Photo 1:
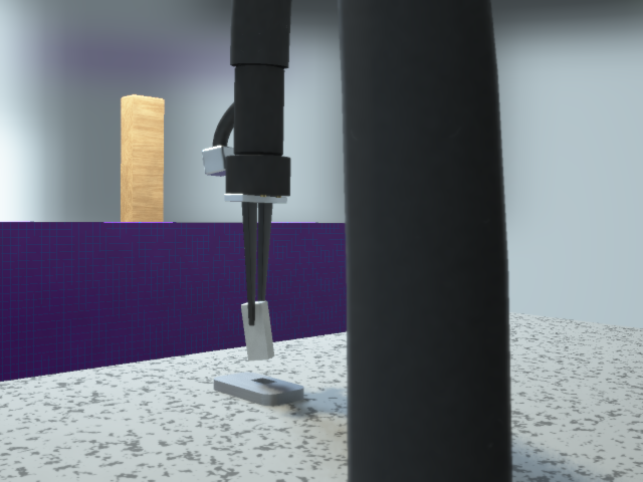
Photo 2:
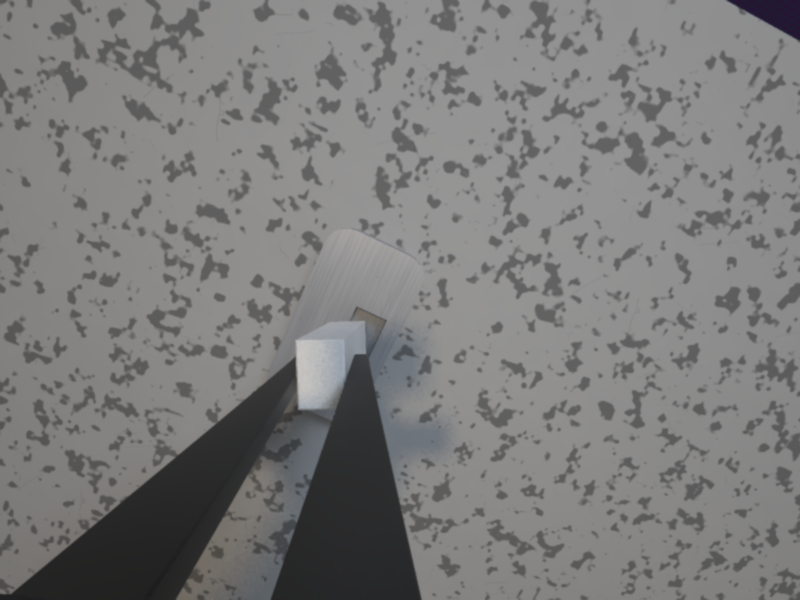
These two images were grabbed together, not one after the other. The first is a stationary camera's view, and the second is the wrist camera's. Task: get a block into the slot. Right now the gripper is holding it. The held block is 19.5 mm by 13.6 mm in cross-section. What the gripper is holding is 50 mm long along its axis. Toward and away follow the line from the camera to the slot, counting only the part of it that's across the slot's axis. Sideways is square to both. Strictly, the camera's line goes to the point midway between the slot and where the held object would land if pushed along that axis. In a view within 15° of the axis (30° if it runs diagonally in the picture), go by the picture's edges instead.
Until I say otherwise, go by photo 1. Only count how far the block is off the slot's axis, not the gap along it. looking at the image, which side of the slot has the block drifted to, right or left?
left

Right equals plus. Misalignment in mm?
-2.2 mm

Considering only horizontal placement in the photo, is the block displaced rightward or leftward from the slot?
It's displaced leftward.

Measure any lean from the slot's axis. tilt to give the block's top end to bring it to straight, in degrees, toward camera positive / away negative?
+2°

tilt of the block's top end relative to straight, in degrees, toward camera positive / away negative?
-2°

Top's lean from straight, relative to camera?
2° away from the camera.

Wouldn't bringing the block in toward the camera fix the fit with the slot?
No

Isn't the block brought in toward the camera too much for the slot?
Yes

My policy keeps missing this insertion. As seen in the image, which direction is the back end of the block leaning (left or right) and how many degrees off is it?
Left, 8 degrees

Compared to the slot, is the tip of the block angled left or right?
Right.
